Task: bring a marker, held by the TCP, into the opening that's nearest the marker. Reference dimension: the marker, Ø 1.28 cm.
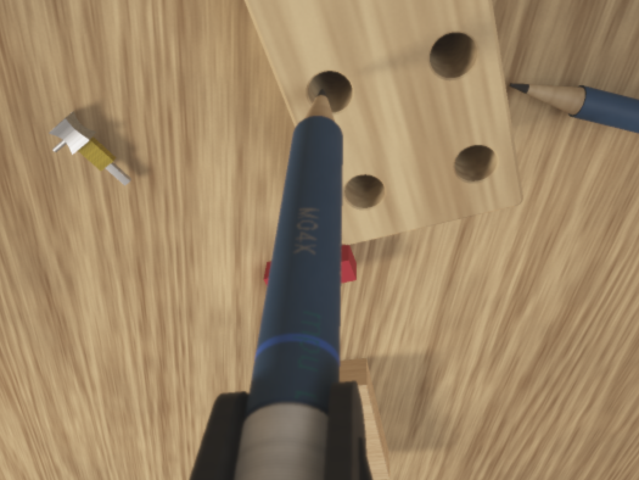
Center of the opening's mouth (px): (330,93)
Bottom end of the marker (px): (322,90)
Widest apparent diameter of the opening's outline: 45 px
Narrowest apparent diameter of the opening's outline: 42 px
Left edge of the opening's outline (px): (307,90)
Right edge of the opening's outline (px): (352,95)
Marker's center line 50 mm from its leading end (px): (313,188)
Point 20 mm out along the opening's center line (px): (327,121)
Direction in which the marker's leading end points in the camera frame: [0.03, -0.59, 0.81]
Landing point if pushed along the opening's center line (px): (323,83)
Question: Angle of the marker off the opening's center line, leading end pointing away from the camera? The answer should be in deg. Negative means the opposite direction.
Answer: -2
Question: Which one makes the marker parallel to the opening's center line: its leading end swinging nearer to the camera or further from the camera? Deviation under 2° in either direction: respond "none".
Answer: Further
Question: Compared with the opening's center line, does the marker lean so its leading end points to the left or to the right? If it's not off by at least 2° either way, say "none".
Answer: none
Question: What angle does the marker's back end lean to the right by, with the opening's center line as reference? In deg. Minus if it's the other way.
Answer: 1
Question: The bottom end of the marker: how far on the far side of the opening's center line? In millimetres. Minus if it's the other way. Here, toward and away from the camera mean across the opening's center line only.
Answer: -3
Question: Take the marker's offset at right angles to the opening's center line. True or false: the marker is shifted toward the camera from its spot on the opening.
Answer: True
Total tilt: 3°
